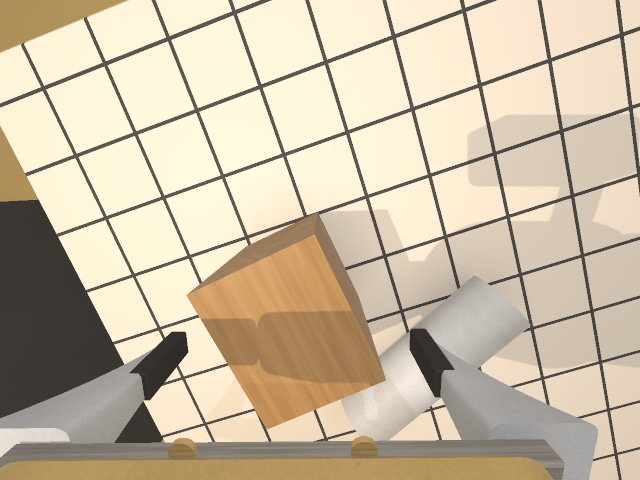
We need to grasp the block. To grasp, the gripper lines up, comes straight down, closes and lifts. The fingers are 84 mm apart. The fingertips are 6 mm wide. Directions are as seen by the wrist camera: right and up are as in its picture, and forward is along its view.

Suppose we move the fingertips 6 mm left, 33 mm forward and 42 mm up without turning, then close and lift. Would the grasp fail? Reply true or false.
true

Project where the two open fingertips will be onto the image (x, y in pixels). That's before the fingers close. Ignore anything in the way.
[206, 232] and [376, 230]

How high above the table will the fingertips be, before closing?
56 mm

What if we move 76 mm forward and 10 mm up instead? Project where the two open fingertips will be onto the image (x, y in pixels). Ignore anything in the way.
[242, 284] and [372, 282]

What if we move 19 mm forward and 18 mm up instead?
[207, 285] and [395, 282]

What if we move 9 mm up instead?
[187, 319] and [409, 316]

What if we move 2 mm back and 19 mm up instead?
[184, 293] and [411, 290]
